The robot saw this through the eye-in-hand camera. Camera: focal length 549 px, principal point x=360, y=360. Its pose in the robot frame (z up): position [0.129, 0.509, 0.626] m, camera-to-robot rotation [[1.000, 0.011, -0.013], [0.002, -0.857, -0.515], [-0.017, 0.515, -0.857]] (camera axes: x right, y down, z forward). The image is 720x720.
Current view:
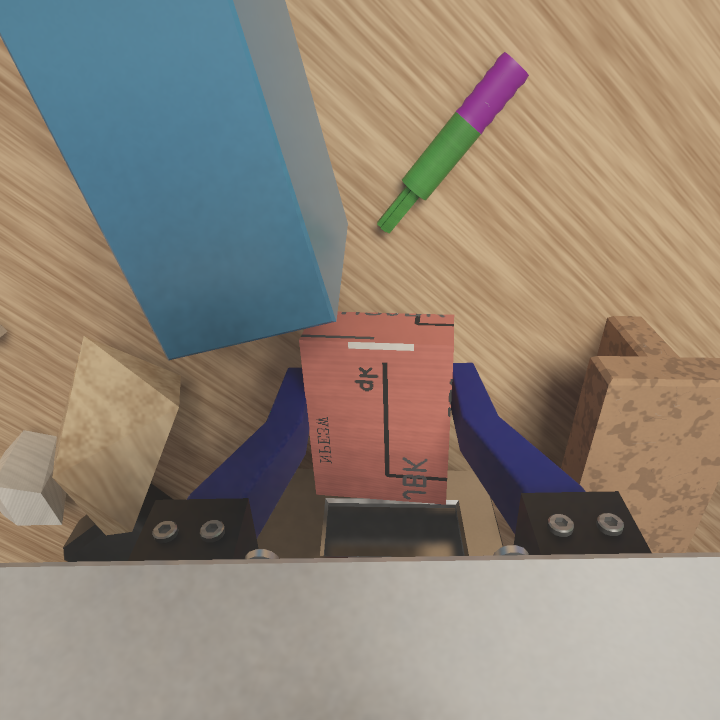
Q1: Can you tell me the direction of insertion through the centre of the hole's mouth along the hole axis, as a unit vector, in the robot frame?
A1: [0.00, -1.00, 0.00]

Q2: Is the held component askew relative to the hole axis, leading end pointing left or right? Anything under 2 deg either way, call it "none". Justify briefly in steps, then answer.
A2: Leading end at x=383, y=479
30 mm back along its center line: x=380, y=390
If it were straight, that would be at x=386, y=390
The difference has a component of 5.4 px left
At about 3.99 px/mm, that's 5.4 / 3.99 = 1.4 mm
Its rear end leans asin(1.4 / 30) = 3° that way, so its leading end points right
=> right

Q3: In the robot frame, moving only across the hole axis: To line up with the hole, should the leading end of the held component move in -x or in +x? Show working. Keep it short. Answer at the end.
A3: Move right ≈ 3.4 mm, along [1.00, 0.00, 0.06]
Move away from the camera ≈ 0.0 mm, along [0.06, 0.00, -1.00]
x: 3.4 × 1.0 + 0.0 × 0.06 = 3.4 mm
=> +x

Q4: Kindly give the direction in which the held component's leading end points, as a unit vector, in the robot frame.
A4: [0.04, -1.00, 0.01]

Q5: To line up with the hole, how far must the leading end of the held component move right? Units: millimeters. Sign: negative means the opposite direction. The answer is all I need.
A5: +3.4

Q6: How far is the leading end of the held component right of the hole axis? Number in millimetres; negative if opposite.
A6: -3.4

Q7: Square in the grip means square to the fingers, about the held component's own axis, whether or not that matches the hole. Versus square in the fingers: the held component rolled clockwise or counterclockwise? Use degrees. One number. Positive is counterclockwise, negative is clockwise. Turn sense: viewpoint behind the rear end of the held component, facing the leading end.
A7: -8

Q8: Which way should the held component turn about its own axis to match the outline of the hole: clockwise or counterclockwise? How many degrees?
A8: 8 deg counterclockwise

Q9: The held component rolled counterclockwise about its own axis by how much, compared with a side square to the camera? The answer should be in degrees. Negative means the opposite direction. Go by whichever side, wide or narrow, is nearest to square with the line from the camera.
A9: -8

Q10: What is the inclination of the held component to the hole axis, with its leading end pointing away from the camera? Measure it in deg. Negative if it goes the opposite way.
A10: 0

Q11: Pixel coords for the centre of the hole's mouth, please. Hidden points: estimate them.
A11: x=393, y=526

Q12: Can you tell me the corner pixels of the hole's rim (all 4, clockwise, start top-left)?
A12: x=328, y=500, x=455, y=502, x=465, y=555, x=323, y=553

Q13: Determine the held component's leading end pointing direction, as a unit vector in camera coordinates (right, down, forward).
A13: [0.04, 0.86, 0.51]

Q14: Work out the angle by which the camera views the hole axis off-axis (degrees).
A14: 42

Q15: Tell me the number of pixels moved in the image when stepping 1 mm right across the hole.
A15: 3.4

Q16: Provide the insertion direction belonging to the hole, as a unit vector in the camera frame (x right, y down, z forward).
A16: [0.00, 0.86, 0.51]

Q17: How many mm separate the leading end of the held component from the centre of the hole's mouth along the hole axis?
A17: 18.4 mm

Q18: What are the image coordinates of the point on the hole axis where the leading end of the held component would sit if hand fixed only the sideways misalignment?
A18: x=395, y=480

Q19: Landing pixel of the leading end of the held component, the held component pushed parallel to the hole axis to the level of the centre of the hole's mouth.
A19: x=381, y=525
